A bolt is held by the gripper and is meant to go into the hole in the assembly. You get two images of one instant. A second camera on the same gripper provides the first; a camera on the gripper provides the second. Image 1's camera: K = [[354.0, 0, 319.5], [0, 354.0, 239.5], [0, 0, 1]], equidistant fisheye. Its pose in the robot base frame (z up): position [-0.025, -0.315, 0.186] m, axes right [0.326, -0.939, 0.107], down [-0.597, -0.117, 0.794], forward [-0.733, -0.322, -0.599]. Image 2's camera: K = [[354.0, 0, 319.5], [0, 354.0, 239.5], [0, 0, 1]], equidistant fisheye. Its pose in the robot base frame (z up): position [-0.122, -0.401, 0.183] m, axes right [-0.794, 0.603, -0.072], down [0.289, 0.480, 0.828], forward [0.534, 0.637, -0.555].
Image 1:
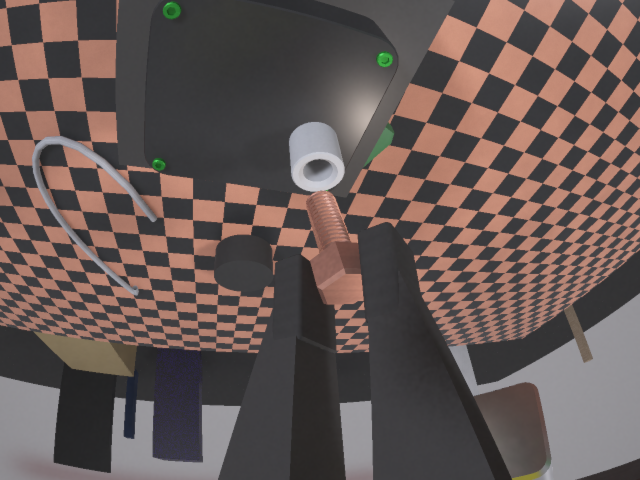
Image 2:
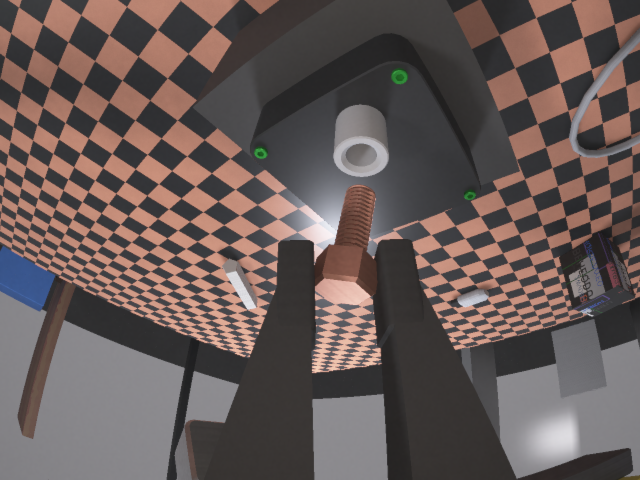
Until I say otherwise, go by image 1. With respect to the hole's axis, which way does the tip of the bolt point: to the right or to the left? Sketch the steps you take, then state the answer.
Tip at (320, 201)
20 mm back along its center line: (339, 260)
If it were straight, that would be at (329, 265)
The difference has a component of 11.0 px to the right
At about 4.46 px/mm, that's 11.0 / 4.46 = 2.5 mm
Its back end leans asin(2.5 / 20) = 7° that way, so its tip points to the left
So: Left

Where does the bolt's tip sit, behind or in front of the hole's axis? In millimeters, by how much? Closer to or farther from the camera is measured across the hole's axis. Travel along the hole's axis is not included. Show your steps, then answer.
Image 1: tip at (320, 201), hole at (318, 173)
Image 2: tip at (360, 194), hole at (361, 158)
Let g be the gap along the axis, d the offset away from image 1's camera, and s the offset to the right in image 1
s ≈ -0.6 mm
In image 1 it looks 7.2 mm out along the axis: 0.68 g + 0.74 d = 7.2
In image 2 it looks 9.2 mm out along the axis: 0.68 g - 0.62 d - 0.4 s = 9.2
Solving: g = 12.0 mm, d = -1.3 mm
So: In front, 1.3 mm

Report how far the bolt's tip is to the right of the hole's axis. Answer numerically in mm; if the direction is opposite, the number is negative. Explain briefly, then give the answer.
Tip at (320, 201), hole at (318, 173)
Gap along the axis ≈ 12.0 mm
Pushed straight in, it lands at (315, 170)
Its miss has a component of 2.2 px to the left
Scale that way ≈ 3.52 px/mm
Offset = 2.2 / 3.52 = 0.6 mm
So: -0.6

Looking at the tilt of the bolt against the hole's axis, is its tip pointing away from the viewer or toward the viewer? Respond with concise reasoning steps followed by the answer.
If it were straight, the bolt would be seen about 47° from end-on
It's seen about 44° from end-on
Its back end leans 47 - 44 = 3° toward the viewer, so its tip points away from the viewer
So: Away
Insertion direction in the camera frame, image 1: [-0.11, -0.79, 0.60]
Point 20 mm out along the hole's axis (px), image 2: (361, 215)
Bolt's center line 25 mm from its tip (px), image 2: (344, 280)
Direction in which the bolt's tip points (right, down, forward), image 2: [0.21, -0.81, 0.54]
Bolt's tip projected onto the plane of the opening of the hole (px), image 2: (360, 162)

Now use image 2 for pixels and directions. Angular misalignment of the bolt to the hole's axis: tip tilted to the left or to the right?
Right

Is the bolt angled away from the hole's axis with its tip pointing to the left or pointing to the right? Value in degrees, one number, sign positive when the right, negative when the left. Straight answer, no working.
8
